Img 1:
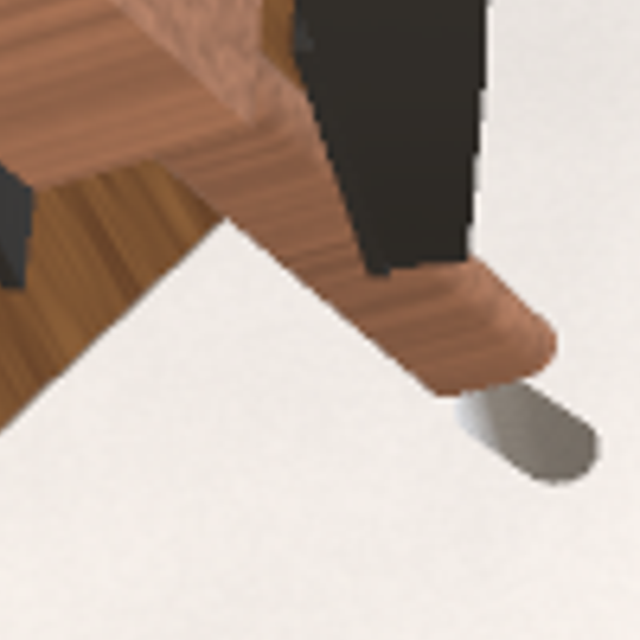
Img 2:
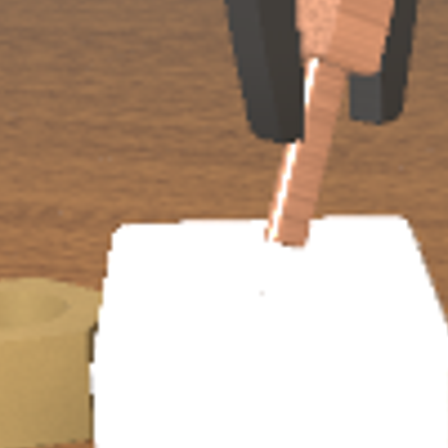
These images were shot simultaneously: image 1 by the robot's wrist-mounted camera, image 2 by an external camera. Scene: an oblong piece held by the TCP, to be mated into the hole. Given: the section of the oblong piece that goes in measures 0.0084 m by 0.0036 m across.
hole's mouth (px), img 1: x=526, y=428
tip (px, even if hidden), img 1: x=495, y=363
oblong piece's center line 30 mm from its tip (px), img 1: x=165, y=68
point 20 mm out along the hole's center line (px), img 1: x=470, y=229
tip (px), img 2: x=284, y=245
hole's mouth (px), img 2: x=285, y=294
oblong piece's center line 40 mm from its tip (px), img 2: x=341, y=6
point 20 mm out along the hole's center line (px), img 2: x=282, y=174
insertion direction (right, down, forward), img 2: [0.03, 0.97, 0.23]
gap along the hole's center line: 8.0 mm
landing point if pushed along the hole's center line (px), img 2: x=285, y=293
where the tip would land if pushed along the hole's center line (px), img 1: x=516, y=438
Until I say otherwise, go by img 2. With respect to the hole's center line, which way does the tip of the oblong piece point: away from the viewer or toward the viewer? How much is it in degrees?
toward, 16°
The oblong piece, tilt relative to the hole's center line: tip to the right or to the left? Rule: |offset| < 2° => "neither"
left
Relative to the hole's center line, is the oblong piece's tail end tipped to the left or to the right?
right
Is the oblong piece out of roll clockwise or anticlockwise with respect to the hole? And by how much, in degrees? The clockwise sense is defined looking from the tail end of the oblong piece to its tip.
anticlockwise, 39°
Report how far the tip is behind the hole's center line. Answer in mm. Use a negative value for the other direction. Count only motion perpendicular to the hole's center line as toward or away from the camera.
0.8
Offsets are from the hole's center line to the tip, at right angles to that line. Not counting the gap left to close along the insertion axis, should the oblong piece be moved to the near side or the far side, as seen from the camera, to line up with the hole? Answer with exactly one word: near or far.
near
